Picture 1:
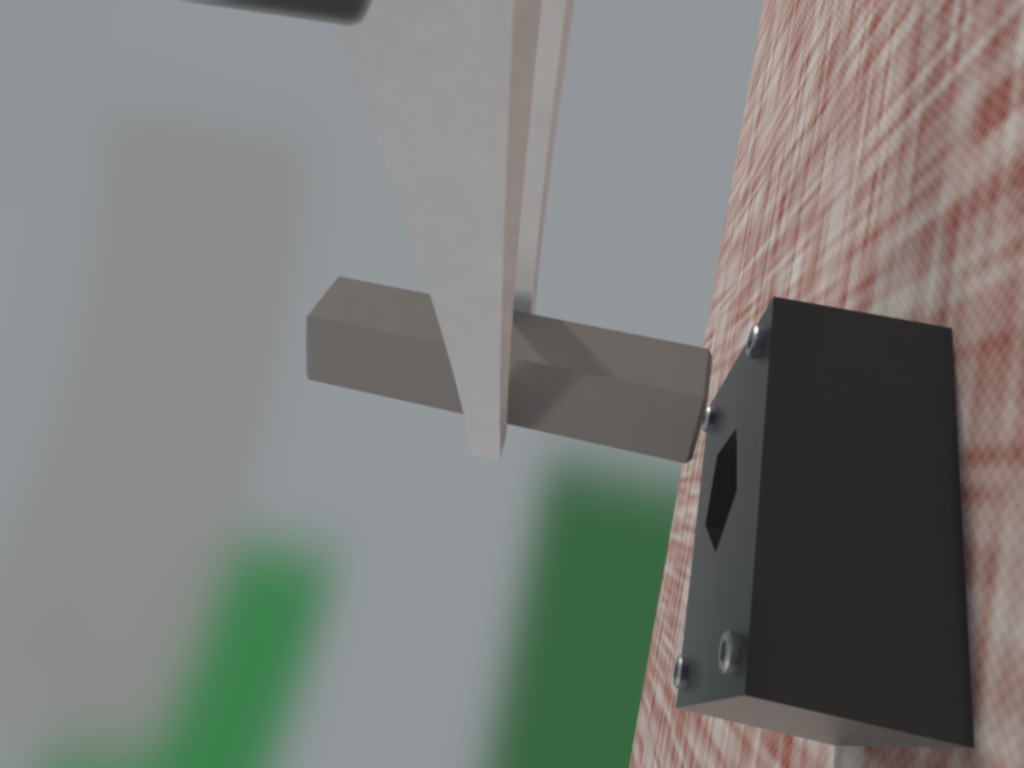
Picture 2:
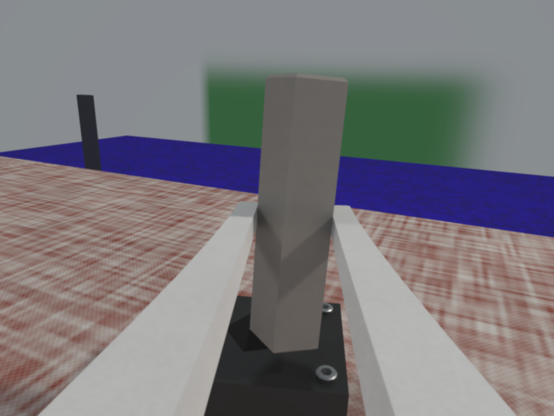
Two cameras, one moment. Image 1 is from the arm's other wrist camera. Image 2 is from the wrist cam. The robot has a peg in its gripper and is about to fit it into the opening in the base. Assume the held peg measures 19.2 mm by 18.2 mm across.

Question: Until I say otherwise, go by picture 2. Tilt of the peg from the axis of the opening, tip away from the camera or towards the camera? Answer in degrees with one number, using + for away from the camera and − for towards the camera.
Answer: -3

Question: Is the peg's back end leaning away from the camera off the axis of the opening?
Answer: yes

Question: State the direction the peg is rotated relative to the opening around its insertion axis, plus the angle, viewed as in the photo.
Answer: counterclockwise, 3°

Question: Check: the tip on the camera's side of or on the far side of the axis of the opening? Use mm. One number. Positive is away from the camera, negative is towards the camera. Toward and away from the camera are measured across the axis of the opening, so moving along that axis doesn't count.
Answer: -12.4

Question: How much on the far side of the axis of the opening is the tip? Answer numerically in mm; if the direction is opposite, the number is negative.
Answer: -12.4

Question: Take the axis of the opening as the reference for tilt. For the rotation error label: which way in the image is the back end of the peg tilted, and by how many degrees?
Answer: Right, 3°

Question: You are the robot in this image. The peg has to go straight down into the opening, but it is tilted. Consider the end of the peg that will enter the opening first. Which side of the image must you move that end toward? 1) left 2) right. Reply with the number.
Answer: 2
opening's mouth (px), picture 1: (721, 489)
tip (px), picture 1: (700, 409)
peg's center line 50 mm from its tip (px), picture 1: (413, 349)
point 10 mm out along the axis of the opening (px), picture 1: (664, 477)
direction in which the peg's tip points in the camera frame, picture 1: [0.97, 0.21, -0.16]
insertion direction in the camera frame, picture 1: [0.98, 0.19, -0.10]
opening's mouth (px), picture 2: (260, 330)
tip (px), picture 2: (286, 335)
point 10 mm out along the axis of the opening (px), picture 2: (261, 301)
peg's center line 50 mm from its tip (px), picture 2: (303, 150)
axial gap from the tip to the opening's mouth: 7.3 mm
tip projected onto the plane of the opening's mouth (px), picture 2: (285, 357)
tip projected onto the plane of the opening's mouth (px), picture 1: (744, 418)

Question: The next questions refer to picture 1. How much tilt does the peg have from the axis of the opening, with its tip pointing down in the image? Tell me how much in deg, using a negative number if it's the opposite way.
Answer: +1

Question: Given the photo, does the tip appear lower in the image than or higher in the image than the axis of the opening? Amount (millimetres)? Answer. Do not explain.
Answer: higher, 12.5 mm

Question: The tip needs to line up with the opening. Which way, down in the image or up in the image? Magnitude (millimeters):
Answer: down, 12.5 mm
